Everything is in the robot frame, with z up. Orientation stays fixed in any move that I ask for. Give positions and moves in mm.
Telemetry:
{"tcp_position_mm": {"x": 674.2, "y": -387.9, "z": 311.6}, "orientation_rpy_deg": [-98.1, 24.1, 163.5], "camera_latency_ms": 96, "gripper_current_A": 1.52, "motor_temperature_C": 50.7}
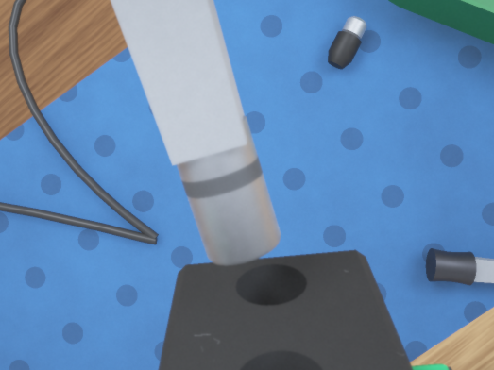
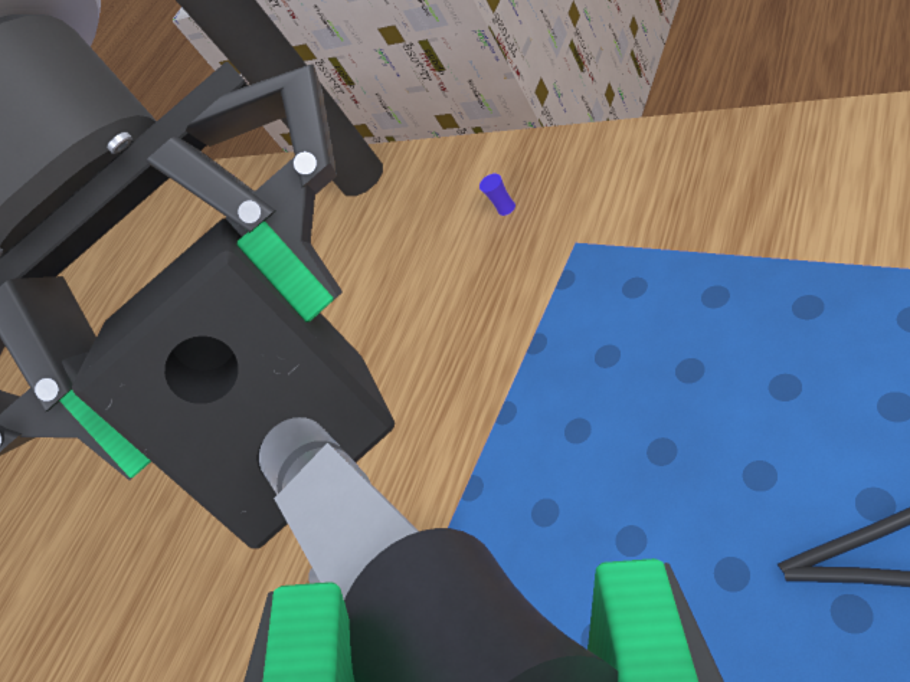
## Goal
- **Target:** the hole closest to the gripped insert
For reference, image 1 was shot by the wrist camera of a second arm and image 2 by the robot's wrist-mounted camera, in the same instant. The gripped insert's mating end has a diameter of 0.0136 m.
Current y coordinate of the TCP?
-387.9
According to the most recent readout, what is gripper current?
1.52 A
